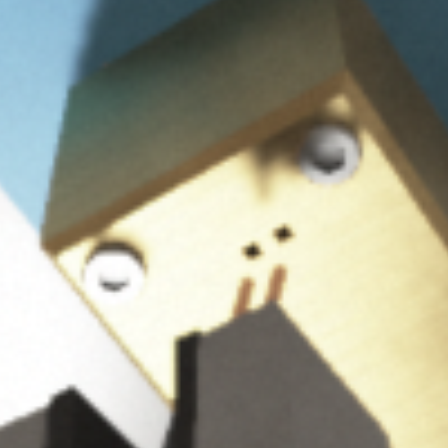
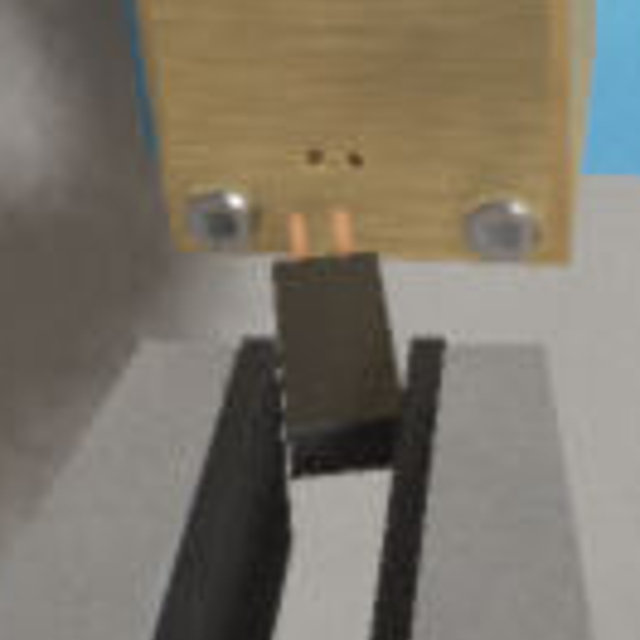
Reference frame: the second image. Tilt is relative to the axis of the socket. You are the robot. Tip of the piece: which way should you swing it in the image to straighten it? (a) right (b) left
a
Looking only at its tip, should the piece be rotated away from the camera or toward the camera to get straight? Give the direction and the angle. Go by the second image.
Toward the camera, 7°
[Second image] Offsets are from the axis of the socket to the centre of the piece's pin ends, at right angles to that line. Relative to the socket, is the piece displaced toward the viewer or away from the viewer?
Away from the viewer
